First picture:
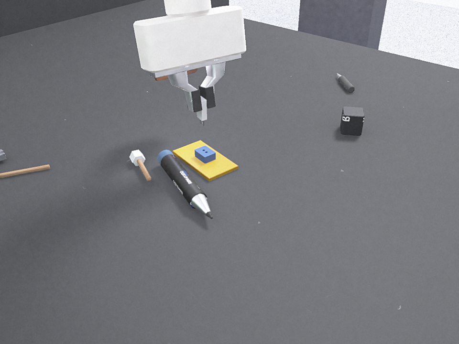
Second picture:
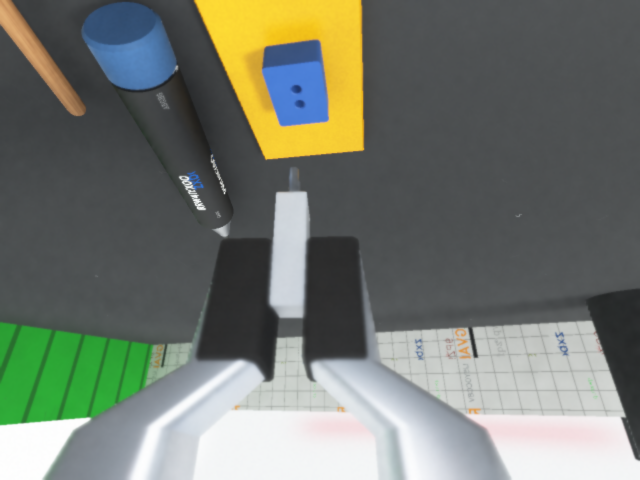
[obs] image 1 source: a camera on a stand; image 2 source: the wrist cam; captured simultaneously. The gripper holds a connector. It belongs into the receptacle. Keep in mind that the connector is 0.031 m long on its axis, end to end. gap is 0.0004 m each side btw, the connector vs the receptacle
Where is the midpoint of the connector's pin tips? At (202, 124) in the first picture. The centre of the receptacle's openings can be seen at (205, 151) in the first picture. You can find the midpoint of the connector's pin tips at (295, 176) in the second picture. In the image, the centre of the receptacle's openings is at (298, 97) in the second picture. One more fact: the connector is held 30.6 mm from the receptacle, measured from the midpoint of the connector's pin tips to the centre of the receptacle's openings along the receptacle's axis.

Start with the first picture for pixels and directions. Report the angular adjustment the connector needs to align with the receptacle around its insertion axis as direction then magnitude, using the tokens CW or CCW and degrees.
CCW 6
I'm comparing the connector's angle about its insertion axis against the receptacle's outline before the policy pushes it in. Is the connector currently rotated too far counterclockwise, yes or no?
No.
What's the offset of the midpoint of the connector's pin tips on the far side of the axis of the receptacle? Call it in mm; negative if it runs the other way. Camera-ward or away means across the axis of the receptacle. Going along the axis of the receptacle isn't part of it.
5
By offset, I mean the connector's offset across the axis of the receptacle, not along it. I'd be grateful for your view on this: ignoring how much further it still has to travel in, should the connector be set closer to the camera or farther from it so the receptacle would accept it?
closer
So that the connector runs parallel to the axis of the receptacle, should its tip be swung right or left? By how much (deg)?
0 degrees
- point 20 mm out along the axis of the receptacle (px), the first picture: (204, 135)
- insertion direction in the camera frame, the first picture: [0.00, 0.83, 0.56]
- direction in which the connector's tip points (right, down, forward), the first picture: [0.00, 0.83, 0.56]
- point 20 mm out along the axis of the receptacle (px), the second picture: (296, 154)
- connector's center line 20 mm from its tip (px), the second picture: (292, 258)
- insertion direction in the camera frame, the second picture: [0.00, -0.91, 0.42]
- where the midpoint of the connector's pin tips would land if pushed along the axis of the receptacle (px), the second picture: (298, 82)
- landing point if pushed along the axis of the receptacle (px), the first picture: (203, 149)
